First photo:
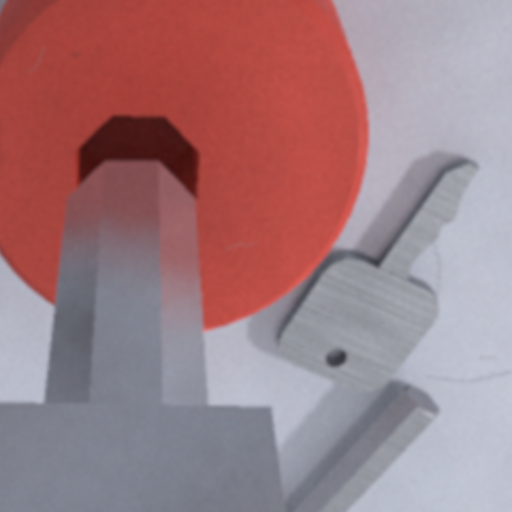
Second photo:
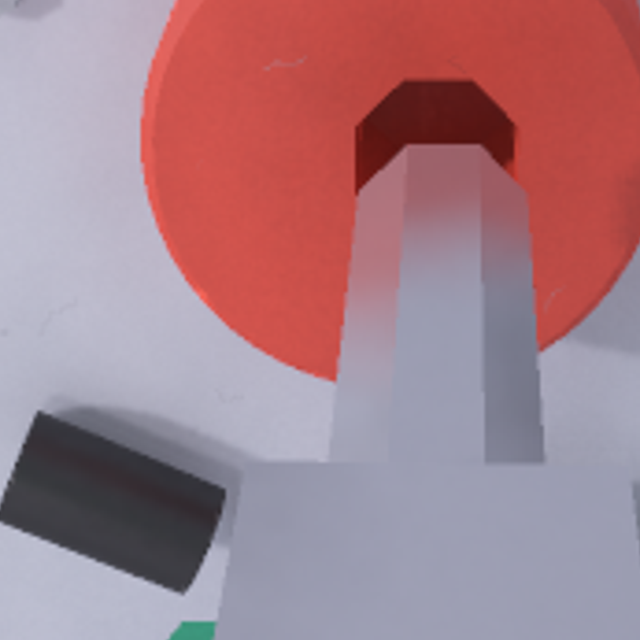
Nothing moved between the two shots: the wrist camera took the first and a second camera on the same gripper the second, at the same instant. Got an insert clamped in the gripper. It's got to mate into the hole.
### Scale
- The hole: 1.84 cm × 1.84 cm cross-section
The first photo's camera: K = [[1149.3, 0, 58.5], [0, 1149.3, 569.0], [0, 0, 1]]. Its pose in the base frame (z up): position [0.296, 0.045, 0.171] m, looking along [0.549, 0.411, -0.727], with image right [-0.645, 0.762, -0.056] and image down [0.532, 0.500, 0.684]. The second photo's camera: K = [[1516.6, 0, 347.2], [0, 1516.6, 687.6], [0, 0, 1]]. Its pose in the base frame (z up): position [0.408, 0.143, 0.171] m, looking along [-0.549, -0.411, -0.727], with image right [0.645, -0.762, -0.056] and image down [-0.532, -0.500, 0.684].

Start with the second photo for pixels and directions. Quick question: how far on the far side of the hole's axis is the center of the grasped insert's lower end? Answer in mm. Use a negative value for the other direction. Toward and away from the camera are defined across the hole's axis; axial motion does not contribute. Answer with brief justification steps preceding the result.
The second photo: tip at (441, 225), hole at (436, 161)
The first photo: tip at (130, 222), hole at (136, 177)
Let g be the gap along the axis, d the offset away from the second photo's camera, and s the offset to the right in the second photo
s ≈ 0.8 mm
In the second photo it looks 6.4 mm out along the axis: 0.41 g + 0.91 d = 6.4
In the first photo it looks 6.0 mm out along the axis: 0.41 g - 0.91 d - 0.01 s = 6.0
Solving: g = 15.1 mm, d = 0.2 mm
Answer: 0.2

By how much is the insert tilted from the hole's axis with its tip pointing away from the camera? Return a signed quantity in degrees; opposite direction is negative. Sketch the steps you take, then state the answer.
If it were straight, the insert would be seen about 26° from end-on
It's seen about 26° from end-on
Its back end leans 26 - 26 = 0°
Answer: 0

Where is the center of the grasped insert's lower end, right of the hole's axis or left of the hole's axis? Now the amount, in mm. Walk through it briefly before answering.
Tip at (441, 225), hole at (436, 161)
Gap along the axis ≈ 15.1 mm
Pushed straight in, it lands at (443, 163)
Its miss has a component of 6.8 px right
Scale that way ≈ 8.85 px/mm
Offset = 6.8 / 8.85 = 0.8 mm
Answer: Right, 0.8 mm
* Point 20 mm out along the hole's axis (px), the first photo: (135, 240)
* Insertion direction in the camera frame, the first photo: [0.06, -0.68, 0.73]
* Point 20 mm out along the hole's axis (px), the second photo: (433, 244)
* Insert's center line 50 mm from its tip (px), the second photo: (435, 507)
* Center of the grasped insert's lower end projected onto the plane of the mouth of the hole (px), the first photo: (131, 175)
